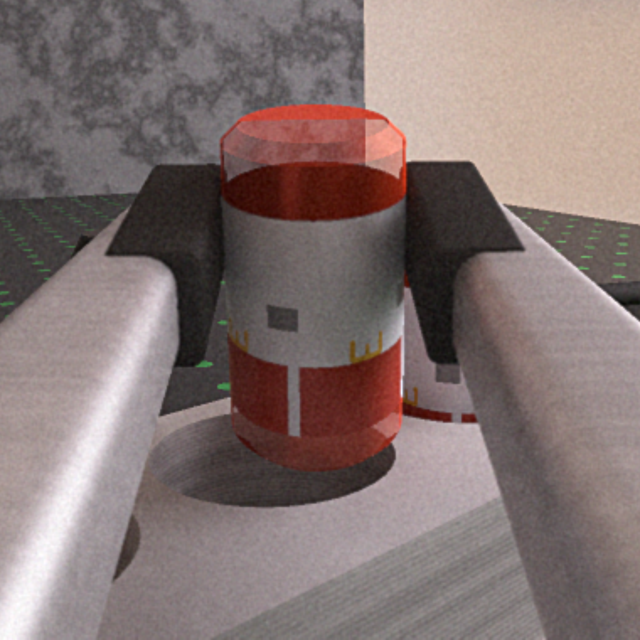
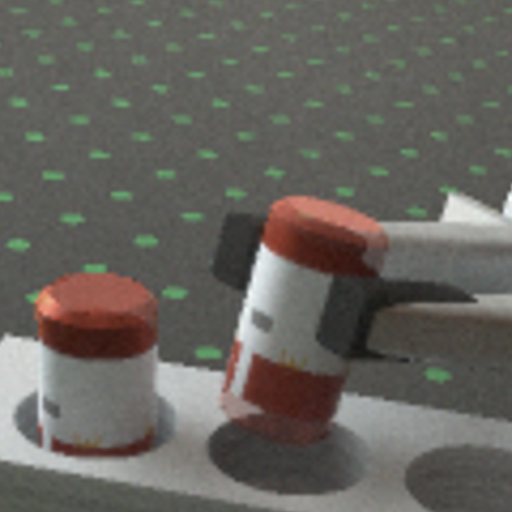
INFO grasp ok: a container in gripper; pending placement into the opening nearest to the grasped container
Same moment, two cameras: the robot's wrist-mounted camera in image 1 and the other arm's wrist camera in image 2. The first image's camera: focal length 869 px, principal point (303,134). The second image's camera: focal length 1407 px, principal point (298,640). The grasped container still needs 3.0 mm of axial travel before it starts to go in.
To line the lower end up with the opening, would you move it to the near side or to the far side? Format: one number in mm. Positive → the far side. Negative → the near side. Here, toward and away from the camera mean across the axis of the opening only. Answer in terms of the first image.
0

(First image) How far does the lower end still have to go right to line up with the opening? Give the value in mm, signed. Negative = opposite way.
-6

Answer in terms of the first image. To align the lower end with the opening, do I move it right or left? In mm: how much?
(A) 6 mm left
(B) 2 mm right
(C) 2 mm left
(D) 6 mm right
A

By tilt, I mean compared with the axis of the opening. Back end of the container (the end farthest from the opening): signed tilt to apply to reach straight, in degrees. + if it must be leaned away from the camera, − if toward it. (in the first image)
13.8°

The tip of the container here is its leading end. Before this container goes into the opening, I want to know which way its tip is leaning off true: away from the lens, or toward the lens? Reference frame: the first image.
Away from the lens
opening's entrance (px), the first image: (273,451)
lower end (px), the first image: (316,427)
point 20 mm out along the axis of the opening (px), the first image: (270,297)
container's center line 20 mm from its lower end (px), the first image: (314,285)
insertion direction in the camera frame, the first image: [0.01, 1.00, 0.03]
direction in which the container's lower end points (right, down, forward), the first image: [0.02, 0.96, 0.27]
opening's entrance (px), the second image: (290,451)
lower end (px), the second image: (272,425)
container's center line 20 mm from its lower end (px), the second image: (301,325)
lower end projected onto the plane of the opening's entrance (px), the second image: (271,439)
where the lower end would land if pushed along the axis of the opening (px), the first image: (316,450)

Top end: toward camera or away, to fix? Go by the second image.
toward

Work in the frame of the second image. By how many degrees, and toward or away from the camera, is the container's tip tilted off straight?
8.9 degrees, toward the camera.

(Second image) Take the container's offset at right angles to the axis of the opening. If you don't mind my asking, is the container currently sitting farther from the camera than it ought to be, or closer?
farther

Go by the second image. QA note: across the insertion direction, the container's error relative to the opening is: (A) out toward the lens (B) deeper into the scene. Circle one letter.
B

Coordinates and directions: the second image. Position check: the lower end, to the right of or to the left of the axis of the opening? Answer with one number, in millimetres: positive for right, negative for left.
-4

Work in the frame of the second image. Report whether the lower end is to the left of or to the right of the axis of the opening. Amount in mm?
4 mm left
